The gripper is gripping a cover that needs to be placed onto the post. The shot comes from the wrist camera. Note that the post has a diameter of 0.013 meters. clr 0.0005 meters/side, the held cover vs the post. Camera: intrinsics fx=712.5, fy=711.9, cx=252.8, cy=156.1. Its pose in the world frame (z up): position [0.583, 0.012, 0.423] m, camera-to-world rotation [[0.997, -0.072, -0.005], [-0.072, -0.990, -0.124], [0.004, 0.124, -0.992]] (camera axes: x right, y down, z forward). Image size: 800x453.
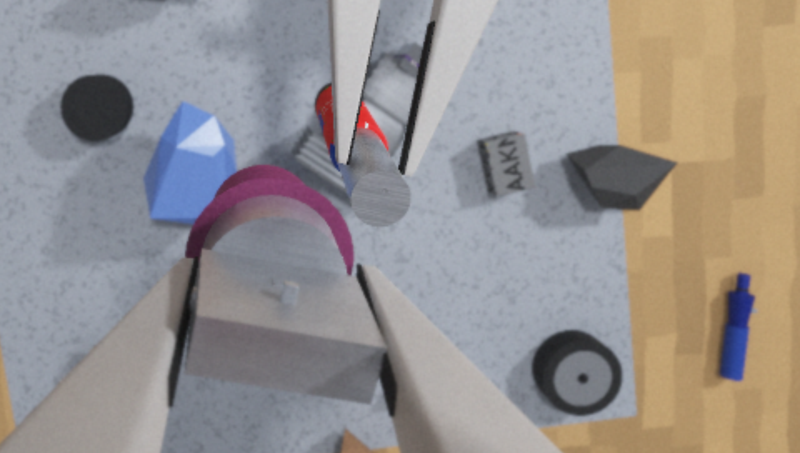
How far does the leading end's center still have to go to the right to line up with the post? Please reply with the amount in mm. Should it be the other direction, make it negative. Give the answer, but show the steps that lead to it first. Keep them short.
Leading end at (262, 214), post at (381, 199)
Gap along the axis ≈ 0.9 mm
Pushed straight on, it lands at (262, 212)
Its miss has a component of 118.7 px to the left
Scale that way ≈ 4.61 px/mm
Offset = 118.7 / 4.61 = 25.7 mm
=> 25.7
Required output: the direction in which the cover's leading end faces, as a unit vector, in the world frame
[-0.03, 0.13, -0.99]
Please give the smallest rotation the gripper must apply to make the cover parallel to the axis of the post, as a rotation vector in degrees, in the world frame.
[2, -3, 0]
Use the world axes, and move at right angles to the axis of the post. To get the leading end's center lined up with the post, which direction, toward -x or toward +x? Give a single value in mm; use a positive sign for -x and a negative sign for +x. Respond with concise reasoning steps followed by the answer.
Move to the right ≈ 25.8 mm, along [0.99, 0.15, 0.06]
Move further from the camera ≈ 2.5 mm, along [0.16, -0.98, -0.16]
x: 25.8 × 0.99 + 2.5 × 0.16 = 25.9 mm
=> -25.9
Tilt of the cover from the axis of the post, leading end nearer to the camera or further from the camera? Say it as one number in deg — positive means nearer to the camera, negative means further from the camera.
-1
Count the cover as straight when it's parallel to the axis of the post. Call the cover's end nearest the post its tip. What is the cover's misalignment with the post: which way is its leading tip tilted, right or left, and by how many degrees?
Left, 4 degrees
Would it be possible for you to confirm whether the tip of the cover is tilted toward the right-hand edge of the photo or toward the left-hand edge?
It is tilted toward the left-hand edge.
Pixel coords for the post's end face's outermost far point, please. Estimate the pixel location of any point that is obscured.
(386, 226)
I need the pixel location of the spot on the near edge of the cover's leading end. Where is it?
(250, 165)
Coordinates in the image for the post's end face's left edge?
(351, 205)
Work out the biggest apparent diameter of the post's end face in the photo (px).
61
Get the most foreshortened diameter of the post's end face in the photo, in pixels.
56
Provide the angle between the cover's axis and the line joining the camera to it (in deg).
19
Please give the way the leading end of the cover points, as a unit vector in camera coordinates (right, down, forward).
[-0.04, -0.25, 0.97]
